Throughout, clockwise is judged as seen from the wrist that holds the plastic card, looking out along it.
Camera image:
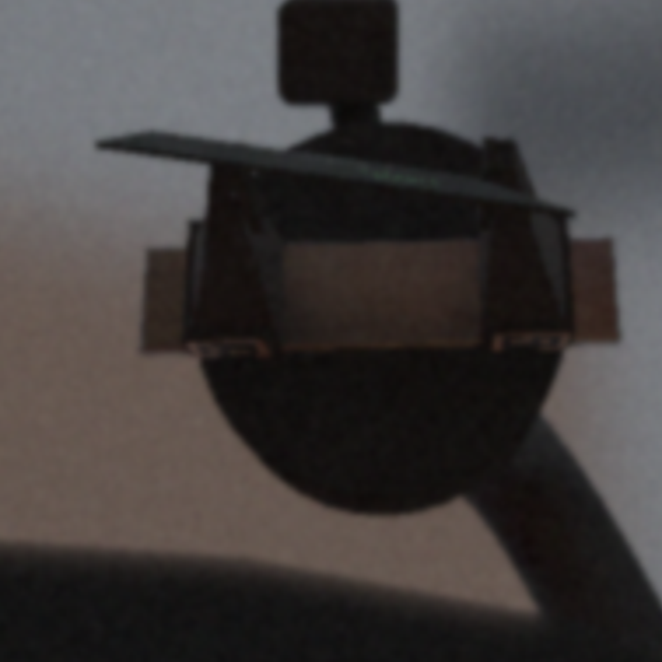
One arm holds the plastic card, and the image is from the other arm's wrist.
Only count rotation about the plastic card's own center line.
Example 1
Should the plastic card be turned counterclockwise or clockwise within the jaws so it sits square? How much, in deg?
10 degrees clockwise
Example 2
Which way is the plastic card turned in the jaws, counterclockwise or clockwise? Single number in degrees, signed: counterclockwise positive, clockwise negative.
10
